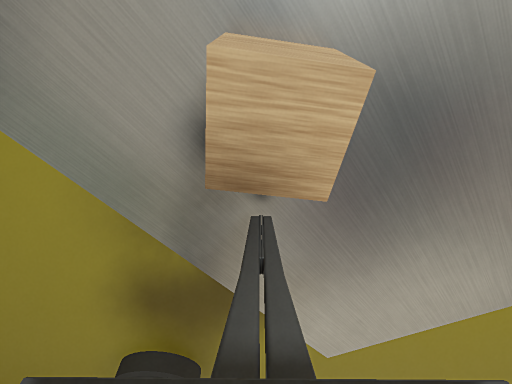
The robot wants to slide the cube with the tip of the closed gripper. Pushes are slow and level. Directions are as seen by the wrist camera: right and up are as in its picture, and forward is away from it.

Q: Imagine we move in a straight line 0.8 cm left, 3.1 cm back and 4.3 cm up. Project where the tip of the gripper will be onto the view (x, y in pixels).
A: (243, 127)

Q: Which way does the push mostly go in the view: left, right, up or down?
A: up

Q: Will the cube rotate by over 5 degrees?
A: Yes.

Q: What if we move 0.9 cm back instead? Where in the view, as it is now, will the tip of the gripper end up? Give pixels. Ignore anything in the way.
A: (261, 225)
